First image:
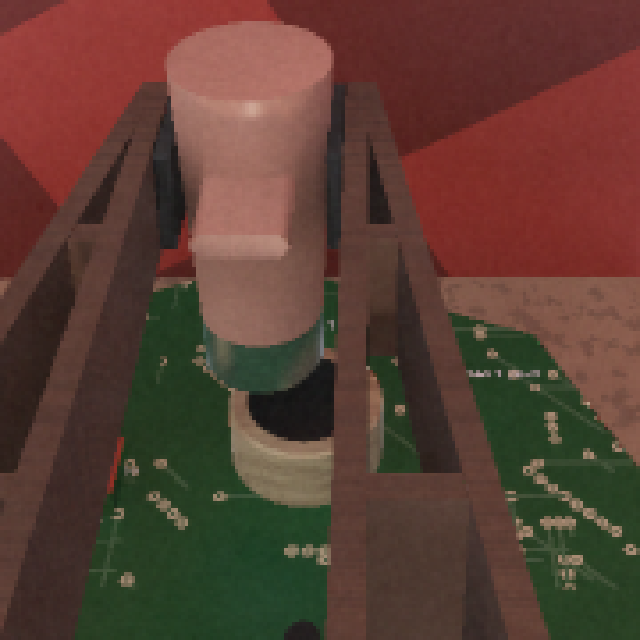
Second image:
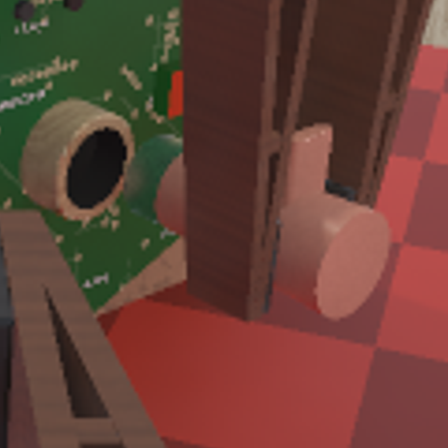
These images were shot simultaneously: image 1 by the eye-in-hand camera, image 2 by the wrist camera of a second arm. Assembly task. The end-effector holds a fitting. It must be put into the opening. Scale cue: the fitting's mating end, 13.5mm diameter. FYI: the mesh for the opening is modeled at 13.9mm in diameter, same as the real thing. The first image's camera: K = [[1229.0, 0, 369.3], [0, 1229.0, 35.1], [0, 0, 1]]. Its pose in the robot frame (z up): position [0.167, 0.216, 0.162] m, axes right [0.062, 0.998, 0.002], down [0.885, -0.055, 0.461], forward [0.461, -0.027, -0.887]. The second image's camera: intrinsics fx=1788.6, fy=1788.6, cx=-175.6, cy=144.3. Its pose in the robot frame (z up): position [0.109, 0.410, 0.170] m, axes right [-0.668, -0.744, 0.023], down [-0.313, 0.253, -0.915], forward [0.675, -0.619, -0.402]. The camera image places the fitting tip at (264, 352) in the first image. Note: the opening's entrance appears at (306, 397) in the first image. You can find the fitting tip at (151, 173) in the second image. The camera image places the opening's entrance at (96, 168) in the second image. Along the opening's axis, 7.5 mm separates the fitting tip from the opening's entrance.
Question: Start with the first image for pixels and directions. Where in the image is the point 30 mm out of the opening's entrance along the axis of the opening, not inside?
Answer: (299, 185)
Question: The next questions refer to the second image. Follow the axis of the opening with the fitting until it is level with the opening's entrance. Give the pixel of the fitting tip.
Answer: (116, 157)
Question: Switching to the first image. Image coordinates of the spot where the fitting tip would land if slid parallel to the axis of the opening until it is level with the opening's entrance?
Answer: (267, 402)
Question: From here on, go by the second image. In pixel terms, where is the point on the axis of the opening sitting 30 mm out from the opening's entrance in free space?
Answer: (245, 237)
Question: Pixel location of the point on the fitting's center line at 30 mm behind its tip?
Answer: (306, 243)
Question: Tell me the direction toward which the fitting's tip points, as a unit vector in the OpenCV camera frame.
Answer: [-0.62, -0.33, 0.71]
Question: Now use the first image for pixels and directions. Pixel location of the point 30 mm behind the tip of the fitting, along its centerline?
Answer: (253, 129)
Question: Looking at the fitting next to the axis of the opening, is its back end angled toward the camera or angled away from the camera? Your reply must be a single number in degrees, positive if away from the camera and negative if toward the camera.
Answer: 0
